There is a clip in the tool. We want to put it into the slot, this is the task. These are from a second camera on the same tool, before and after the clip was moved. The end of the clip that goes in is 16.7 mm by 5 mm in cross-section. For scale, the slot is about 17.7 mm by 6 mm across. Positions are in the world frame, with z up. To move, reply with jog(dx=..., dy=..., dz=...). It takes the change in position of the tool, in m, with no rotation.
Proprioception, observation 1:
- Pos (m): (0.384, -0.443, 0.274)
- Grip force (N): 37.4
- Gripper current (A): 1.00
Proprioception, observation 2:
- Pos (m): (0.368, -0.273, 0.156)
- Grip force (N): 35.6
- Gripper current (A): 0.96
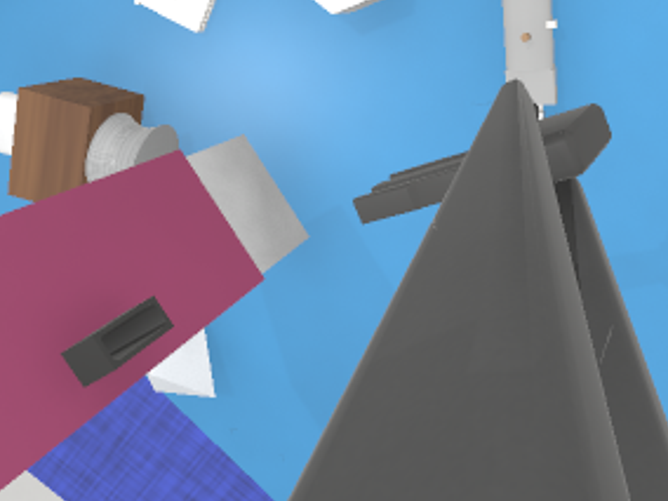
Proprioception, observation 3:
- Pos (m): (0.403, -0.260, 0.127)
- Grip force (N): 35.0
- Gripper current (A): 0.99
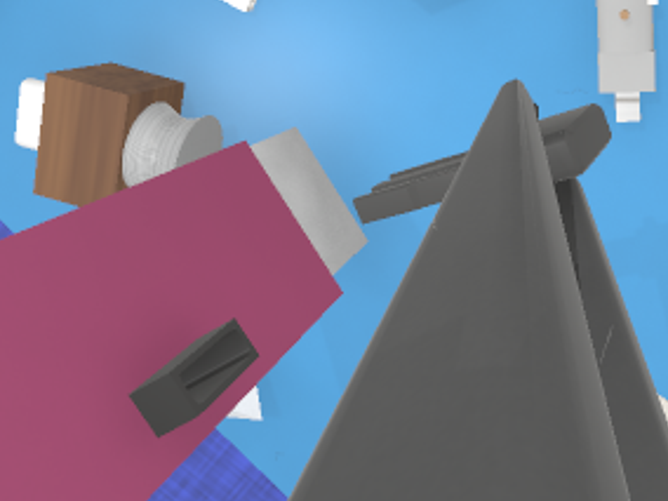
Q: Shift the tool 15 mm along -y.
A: jog(dx=0.000, dy=-0.015, dz=0.000)

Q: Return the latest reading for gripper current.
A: 0.99 A
